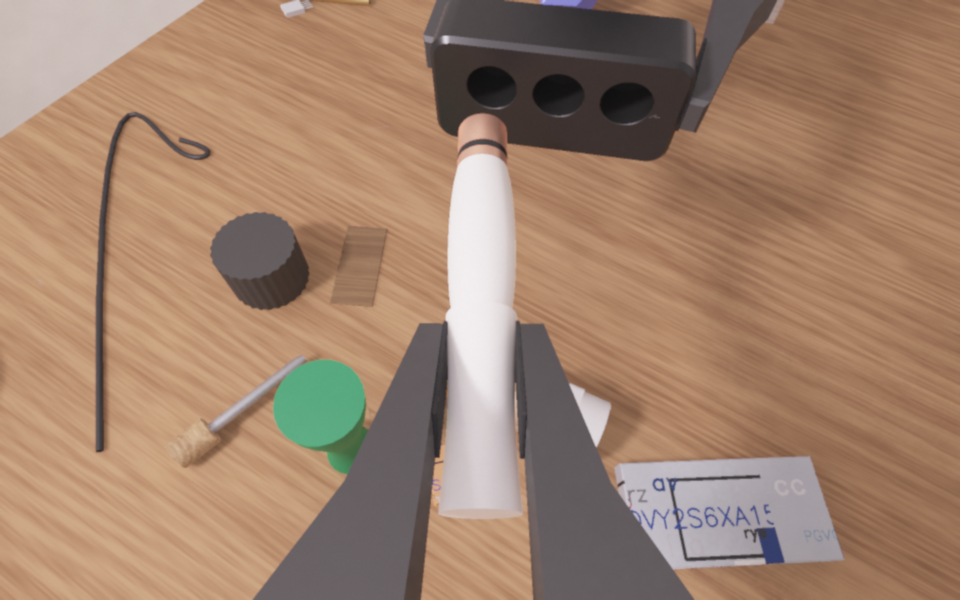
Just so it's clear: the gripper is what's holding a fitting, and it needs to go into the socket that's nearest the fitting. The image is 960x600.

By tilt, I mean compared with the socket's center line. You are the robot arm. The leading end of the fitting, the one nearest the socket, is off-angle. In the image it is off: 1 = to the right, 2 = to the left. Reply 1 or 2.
2

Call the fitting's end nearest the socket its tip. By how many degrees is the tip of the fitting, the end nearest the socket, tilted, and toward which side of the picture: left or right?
10° to the left

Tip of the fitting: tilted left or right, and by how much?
Left by 10°
